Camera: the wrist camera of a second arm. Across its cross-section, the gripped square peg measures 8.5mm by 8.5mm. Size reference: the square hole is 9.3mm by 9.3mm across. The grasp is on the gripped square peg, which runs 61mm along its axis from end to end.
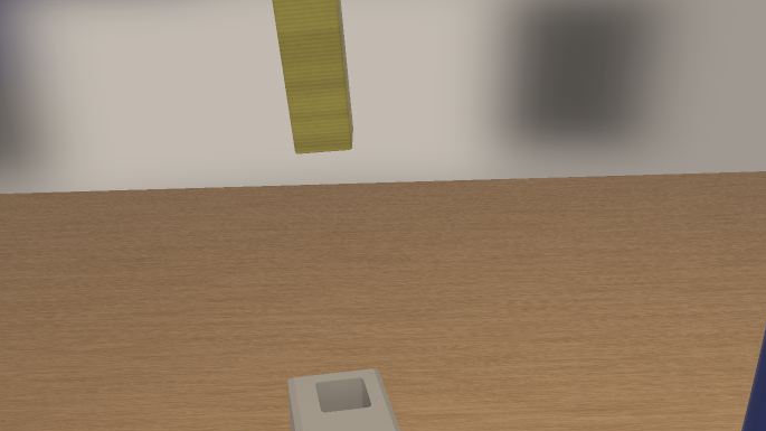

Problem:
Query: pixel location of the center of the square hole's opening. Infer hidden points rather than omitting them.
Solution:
(342, 394)
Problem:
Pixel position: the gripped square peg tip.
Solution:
(325, 141)
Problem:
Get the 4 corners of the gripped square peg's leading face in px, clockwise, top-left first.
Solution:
(299, 132), (353, 128), (352, 150), (294, 154)
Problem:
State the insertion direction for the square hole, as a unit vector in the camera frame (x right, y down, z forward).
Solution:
[0.01, 0.87, 0.49]
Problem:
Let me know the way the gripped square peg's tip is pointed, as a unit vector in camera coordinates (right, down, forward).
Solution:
[0.09, 0.81, 0.58]
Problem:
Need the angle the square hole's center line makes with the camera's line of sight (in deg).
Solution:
53
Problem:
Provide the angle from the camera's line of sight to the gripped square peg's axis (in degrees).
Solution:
68
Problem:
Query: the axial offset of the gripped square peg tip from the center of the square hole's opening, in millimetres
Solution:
48.1
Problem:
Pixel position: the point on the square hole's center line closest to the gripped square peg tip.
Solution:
(337, 140)
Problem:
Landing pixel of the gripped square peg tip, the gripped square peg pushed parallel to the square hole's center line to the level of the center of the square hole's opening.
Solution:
(333, 395)
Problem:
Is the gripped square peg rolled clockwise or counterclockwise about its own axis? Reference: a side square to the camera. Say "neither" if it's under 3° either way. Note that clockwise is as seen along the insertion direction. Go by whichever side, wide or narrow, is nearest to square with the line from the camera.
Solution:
Clockwise
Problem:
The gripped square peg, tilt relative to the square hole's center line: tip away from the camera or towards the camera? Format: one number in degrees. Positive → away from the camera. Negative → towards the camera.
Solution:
6
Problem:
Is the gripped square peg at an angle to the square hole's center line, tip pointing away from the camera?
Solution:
Yes
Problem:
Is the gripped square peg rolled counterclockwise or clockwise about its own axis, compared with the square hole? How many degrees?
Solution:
12° clockwise
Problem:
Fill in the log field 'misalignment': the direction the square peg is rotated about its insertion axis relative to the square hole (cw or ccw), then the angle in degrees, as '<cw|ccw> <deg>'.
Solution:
cw 12
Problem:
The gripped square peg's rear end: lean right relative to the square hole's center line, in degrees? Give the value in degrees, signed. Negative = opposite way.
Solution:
-5
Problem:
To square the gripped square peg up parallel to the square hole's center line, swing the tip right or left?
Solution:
Left
